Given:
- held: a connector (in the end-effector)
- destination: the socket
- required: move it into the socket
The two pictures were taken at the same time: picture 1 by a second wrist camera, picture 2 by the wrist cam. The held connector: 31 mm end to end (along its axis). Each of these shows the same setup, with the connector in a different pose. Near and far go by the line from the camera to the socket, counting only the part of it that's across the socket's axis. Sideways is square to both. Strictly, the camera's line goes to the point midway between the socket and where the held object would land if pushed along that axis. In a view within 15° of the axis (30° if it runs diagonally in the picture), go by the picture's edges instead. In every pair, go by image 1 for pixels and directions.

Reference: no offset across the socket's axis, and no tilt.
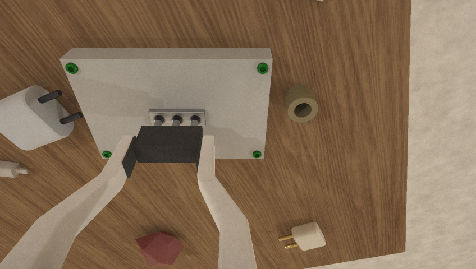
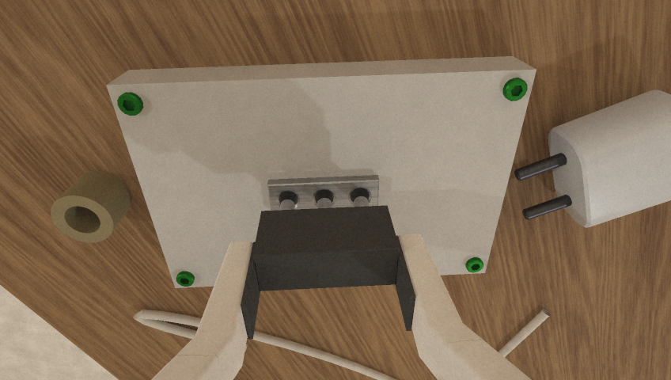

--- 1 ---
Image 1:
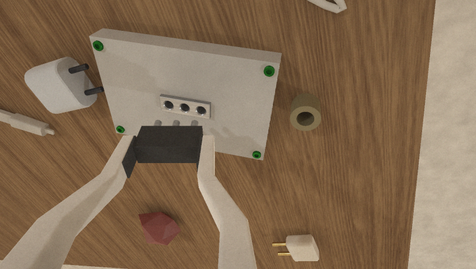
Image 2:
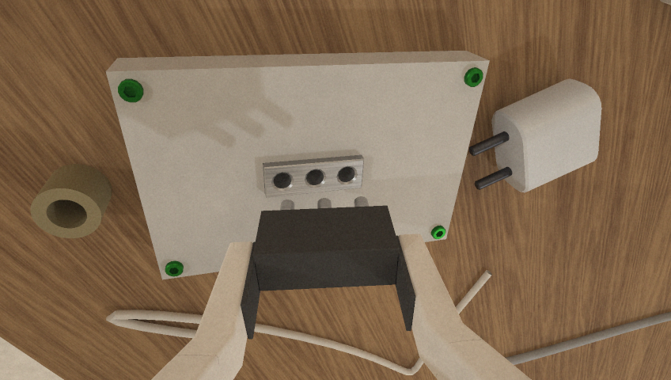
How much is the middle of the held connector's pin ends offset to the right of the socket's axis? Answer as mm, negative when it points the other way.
0.8
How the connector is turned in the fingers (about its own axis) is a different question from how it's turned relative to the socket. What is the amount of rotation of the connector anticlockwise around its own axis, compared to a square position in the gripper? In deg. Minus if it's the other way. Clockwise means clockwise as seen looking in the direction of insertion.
0
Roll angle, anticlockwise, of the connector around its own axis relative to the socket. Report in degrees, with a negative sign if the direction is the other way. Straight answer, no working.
3
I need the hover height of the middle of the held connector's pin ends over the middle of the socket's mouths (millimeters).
17.1 mm

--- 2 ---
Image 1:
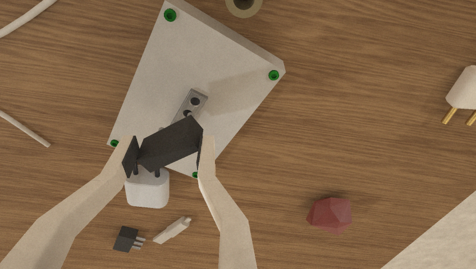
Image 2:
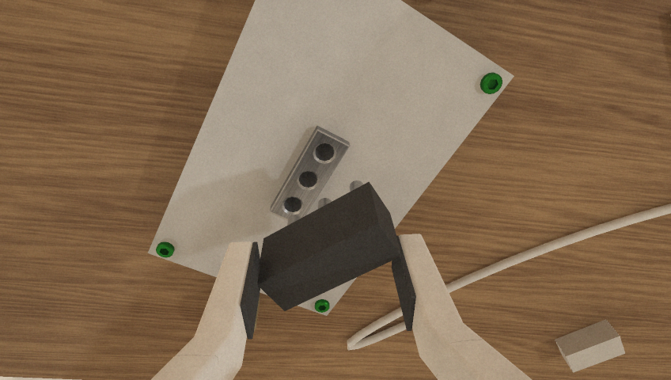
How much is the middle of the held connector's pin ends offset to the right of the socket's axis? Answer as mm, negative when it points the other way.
-5.8
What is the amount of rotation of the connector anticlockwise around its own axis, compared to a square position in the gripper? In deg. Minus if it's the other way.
30
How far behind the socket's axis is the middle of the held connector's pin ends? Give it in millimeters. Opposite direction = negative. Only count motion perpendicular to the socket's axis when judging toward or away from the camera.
-0.3
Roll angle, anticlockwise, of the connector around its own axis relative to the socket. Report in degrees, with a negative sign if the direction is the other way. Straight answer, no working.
-28
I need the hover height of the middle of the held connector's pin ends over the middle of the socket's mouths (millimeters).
12.3 mm

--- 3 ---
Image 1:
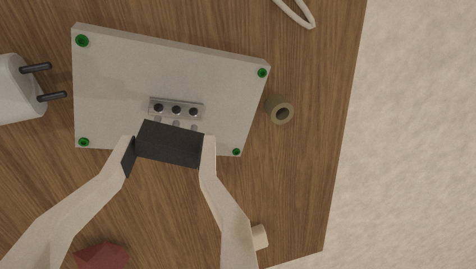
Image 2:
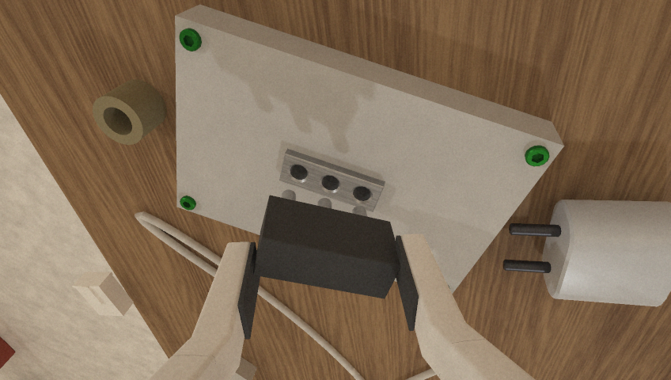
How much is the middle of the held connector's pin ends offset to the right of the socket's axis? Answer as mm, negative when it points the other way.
-1.3
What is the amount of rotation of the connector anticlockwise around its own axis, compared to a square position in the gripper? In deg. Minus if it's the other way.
-18
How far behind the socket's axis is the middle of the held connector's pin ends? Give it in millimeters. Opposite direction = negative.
1.8
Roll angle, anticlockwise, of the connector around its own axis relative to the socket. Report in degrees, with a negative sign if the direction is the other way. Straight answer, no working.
-2
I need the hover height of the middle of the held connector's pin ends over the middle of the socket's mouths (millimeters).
13.4 mm

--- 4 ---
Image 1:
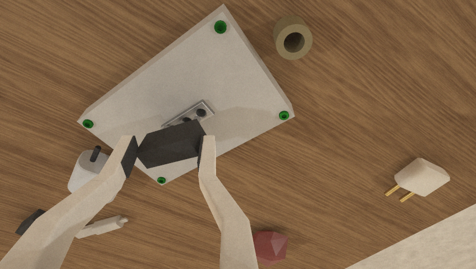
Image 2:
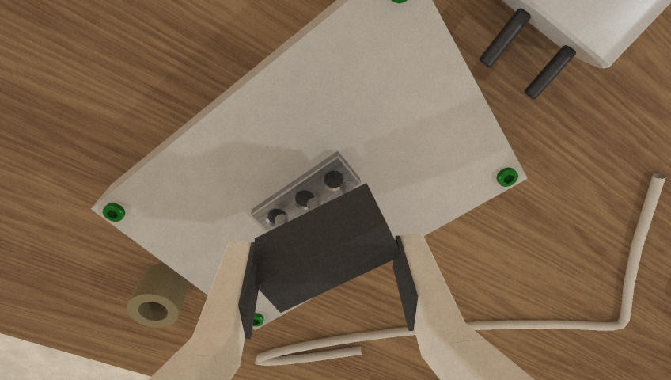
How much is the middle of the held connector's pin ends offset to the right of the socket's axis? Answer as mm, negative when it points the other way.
-3.0
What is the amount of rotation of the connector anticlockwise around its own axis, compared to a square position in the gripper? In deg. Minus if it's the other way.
24
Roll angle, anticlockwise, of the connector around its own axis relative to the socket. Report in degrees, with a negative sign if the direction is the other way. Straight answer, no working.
-11
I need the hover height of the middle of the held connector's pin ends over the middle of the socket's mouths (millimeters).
2.1 mm

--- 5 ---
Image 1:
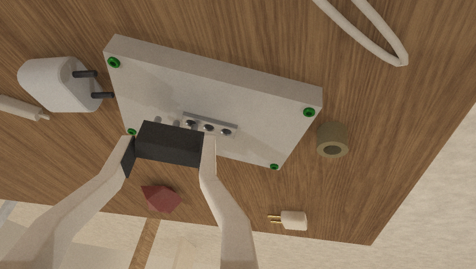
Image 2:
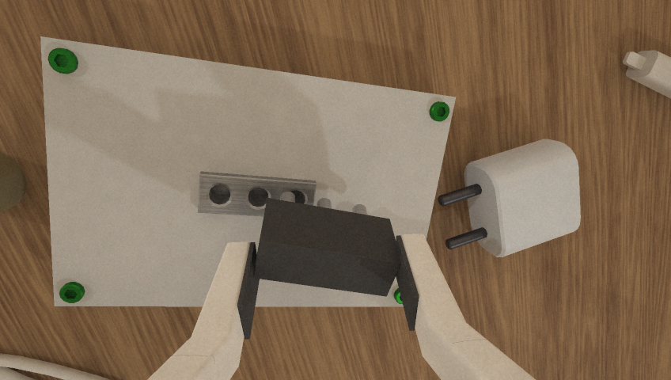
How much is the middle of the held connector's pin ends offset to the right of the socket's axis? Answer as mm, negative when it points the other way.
-20.9
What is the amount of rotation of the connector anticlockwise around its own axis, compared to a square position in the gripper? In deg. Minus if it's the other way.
-15
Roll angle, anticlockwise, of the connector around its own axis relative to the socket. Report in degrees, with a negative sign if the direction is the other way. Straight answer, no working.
-4
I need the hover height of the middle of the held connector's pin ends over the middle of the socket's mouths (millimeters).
2.1 mm
